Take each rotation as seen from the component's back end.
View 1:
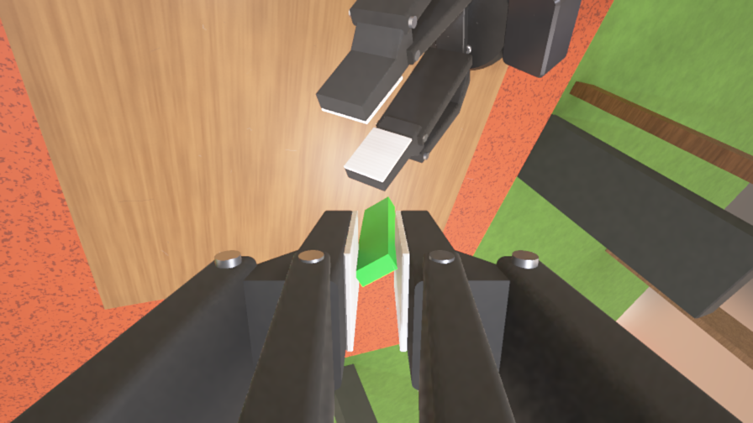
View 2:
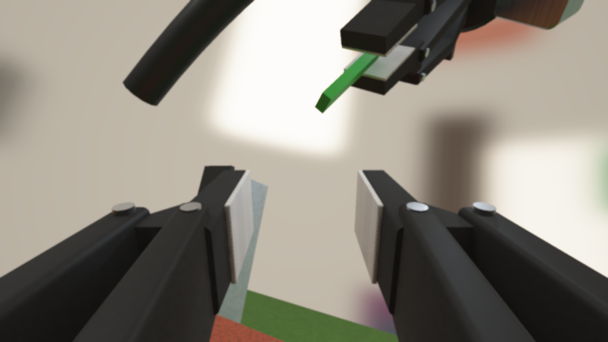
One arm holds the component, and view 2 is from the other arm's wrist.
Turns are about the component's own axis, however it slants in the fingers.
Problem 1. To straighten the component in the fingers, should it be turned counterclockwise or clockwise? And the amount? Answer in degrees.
clockwise, 32°

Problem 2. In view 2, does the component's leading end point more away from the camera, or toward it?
toward

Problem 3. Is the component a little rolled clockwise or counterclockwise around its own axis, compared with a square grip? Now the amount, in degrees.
counterclockwise, 32°
